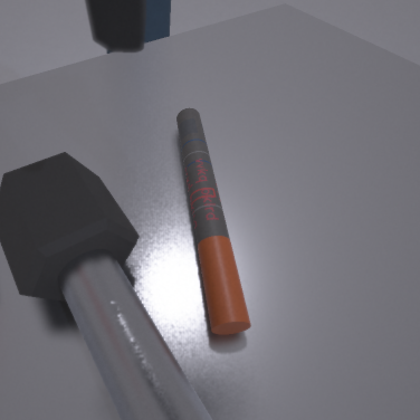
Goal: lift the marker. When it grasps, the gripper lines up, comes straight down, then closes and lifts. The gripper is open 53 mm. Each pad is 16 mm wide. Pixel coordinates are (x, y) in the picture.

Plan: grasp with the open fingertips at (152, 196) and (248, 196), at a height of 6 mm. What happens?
It's held firmly, and lifts cleanly.
